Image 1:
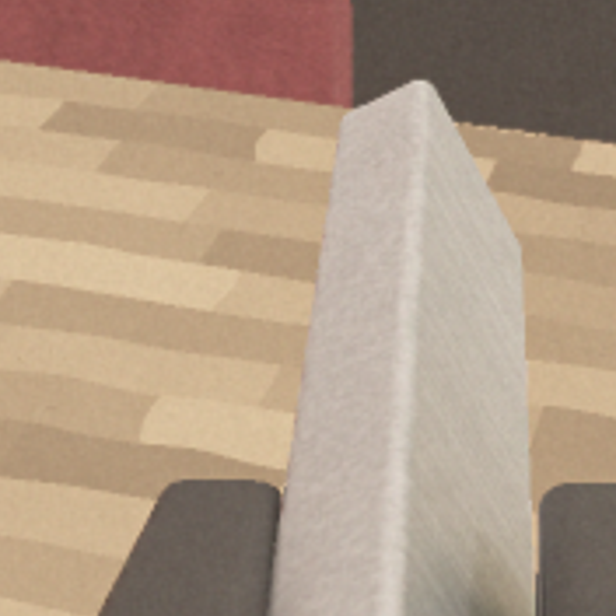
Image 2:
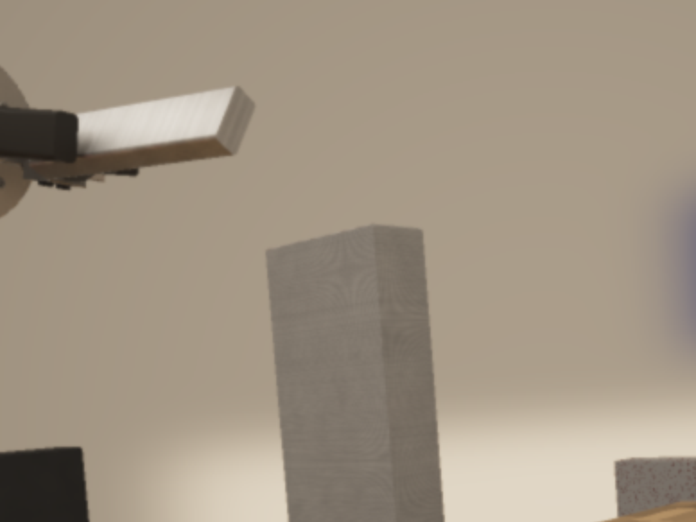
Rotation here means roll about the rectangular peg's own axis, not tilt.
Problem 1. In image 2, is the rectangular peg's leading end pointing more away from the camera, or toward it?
Toward
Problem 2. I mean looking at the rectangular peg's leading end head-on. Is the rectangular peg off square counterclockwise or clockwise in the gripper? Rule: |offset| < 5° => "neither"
Clockwise
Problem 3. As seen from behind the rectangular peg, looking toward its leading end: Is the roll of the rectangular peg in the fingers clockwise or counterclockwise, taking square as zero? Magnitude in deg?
Counterclockwise, 27.4°
